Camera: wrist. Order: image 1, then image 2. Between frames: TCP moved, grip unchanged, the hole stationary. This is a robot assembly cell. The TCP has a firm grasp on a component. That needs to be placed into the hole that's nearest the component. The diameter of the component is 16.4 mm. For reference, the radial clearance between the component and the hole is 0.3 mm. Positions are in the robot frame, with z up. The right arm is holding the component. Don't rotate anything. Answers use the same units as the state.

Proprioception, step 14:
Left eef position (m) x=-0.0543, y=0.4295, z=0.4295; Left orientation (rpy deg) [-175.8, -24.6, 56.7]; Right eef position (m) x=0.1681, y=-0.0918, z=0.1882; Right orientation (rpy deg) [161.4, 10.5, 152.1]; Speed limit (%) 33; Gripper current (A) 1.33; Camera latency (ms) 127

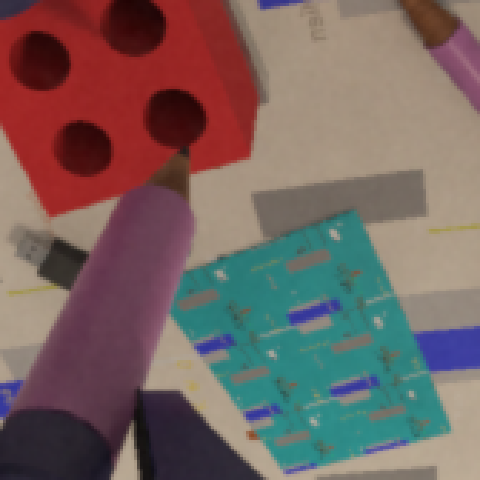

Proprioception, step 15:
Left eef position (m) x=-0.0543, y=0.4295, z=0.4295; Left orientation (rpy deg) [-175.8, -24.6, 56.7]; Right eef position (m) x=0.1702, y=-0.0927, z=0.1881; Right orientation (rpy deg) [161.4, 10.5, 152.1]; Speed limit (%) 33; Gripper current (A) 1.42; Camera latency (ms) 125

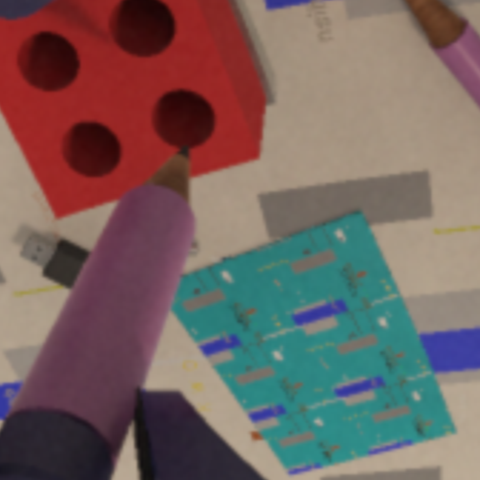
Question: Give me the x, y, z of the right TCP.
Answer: x=0.1702, y=-0.0927, z=0.1881

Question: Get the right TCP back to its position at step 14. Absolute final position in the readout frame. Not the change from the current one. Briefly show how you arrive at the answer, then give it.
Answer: Now at x=0.1702, y=-0.0927, z=0.1881
Move by x=-0.0021, y=0.0009, z=0.0001
x: 0.1702 - 0.0021 = 0.1681
y: -0.0927 + 0.0009 = -0.0918
z: 0.1881 + 0.0001 = 0.1882
=> x=0.1681, y=-0.0918, z=0.1882

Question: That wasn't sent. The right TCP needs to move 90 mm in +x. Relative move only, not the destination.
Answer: x=0.0900, y=0.0000, z=0.0000
